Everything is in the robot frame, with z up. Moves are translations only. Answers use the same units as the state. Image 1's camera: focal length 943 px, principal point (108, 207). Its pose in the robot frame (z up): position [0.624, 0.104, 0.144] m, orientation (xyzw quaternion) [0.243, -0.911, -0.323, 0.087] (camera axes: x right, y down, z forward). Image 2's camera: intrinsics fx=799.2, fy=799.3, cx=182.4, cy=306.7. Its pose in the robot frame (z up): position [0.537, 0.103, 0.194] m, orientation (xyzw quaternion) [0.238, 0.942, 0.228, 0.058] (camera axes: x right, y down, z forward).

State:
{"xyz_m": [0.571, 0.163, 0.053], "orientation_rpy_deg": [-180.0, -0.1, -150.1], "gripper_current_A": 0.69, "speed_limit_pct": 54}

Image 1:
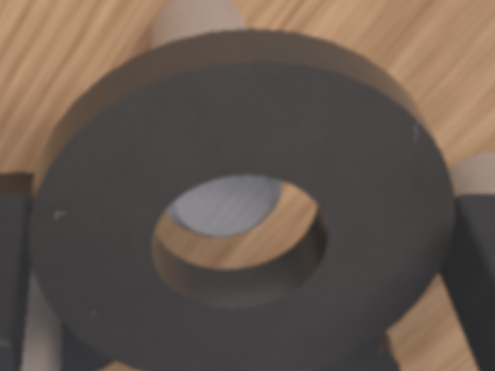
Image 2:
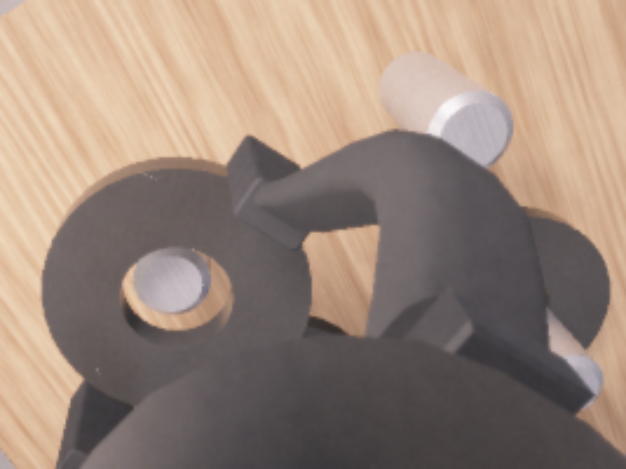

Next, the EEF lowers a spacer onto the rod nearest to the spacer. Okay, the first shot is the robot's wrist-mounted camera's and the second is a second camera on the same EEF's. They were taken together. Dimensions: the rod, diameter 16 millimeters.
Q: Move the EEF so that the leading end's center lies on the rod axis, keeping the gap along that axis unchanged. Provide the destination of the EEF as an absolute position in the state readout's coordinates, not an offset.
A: [0.572, 0.163, 0.053]
